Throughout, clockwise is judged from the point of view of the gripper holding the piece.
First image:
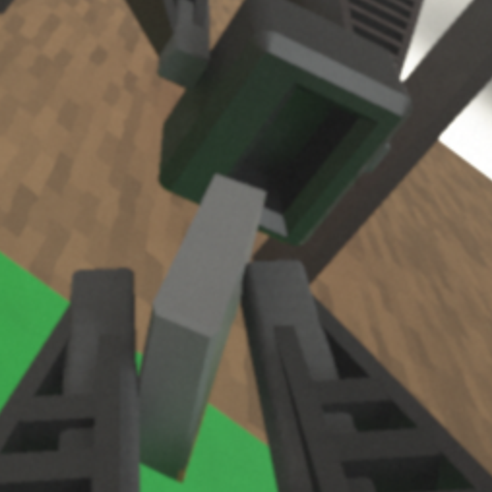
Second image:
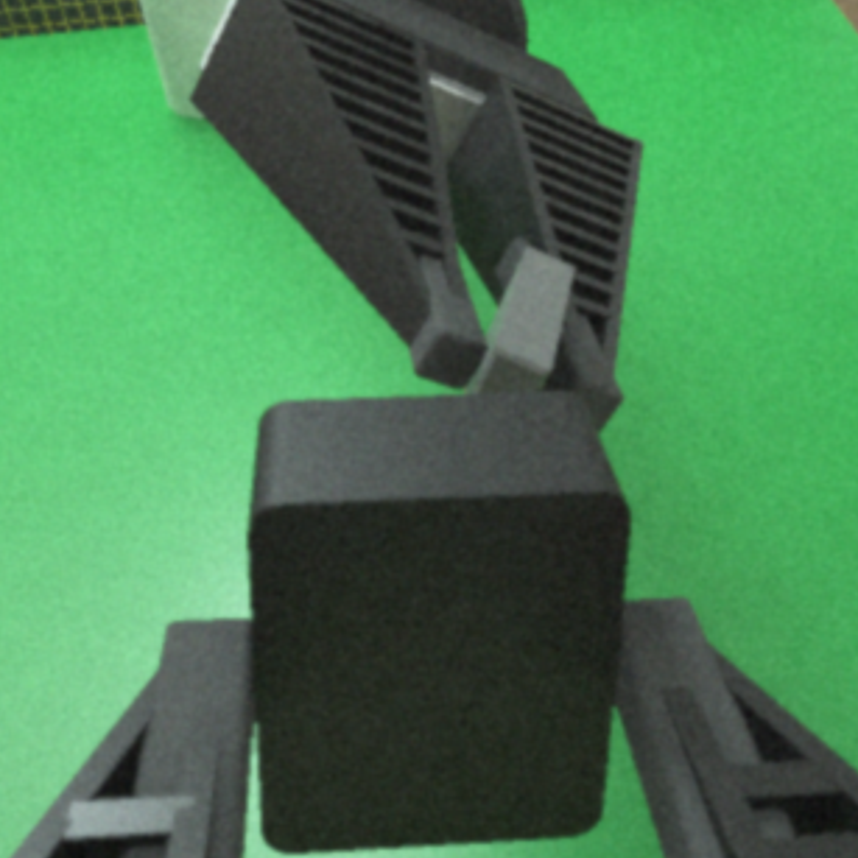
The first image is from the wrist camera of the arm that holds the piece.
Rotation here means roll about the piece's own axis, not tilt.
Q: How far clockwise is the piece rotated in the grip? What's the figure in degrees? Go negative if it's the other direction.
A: 10
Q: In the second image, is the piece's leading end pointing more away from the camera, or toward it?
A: toward
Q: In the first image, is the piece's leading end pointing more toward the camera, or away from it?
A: away
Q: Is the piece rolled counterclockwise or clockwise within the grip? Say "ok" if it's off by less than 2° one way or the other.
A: clockwise
